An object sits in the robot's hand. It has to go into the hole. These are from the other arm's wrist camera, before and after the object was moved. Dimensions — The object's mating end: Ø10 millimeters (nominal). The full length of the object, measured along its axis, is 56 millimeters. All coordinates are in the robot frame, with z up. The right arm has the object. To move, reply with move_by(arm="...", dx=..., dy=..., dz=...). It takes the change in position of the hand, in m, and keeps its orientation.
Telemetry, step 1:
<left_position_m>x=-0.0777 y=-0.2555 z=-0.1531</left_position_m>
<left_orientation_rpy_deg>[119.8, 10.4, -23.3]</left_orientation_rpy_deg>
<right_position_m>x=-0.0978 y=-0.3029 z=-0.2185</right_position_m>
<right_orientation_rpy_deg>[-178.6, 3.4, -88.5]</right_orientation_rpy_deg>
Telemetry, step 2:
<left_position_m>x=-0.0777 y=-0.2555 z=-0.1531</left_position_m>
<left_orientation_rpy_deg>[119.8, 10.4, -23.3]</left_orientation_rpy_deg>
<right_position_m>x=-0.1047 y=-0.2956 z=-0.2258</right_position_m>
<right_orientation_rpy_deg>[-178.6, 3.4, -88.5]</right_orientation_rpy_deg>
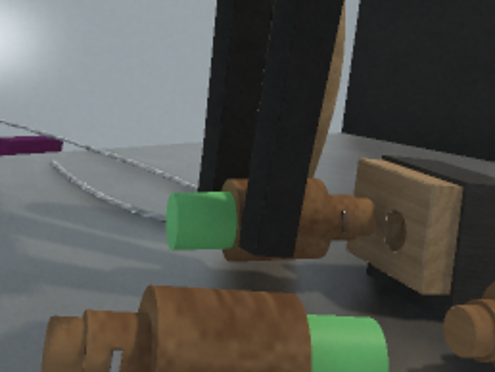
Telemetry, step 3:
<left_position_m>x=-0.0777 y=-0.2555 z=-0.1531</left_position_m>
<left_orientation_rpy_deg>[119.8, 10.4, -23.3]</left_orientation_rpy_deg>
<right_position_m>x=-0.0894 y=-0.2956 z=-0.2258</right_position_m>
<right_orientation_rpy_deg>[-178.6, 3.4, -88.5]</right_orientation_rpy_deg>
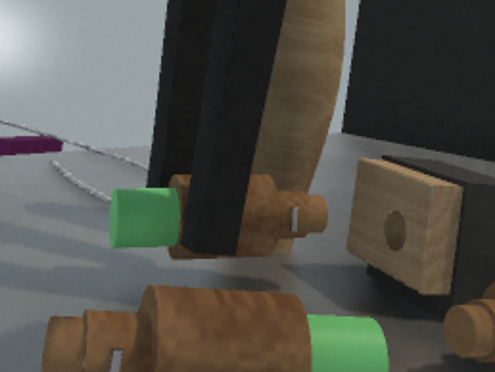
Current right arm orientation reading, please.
[-178.6, 3.4, -88.5]
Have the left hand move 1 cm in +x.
move_by(arm="left", dx=0.0100, dy=0.0000, dz=0.0000)
